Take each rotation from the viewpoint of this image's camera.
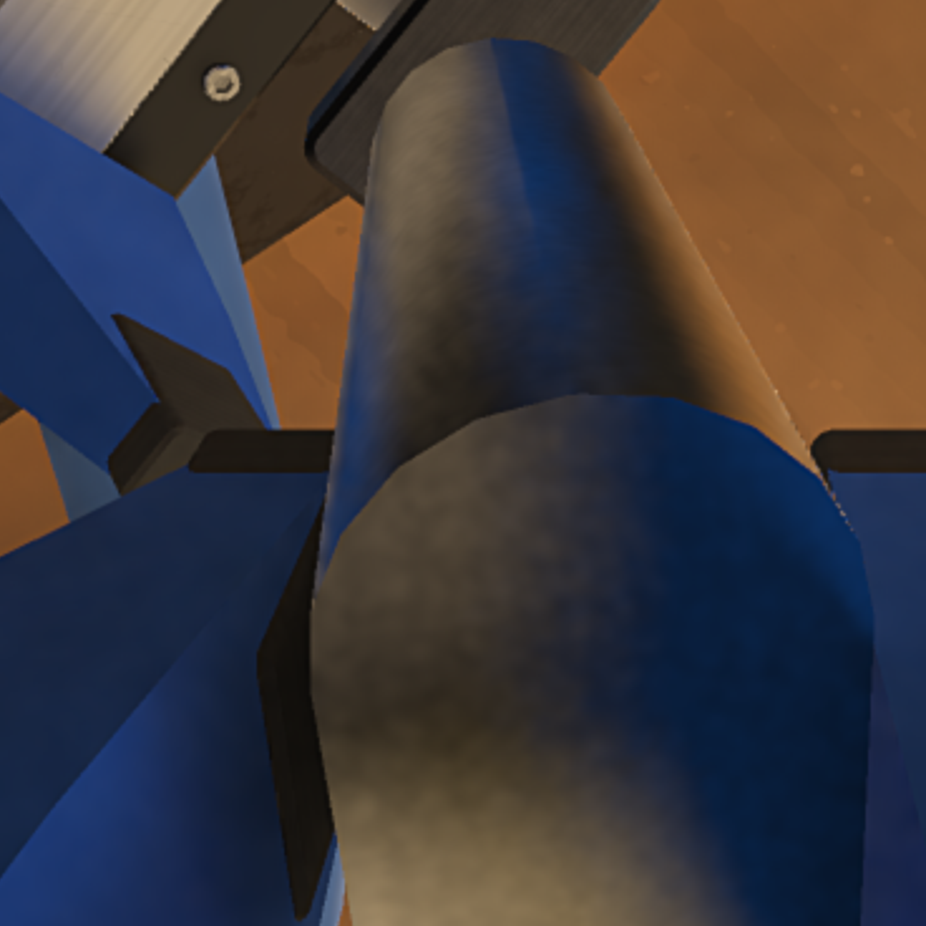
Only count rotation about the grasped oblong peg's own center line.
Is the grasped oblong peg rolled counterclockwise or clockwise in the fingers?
Counterclockwise

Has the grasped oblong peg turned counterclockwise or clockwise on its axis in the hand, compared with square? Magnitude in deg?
3 deg counterclockwise
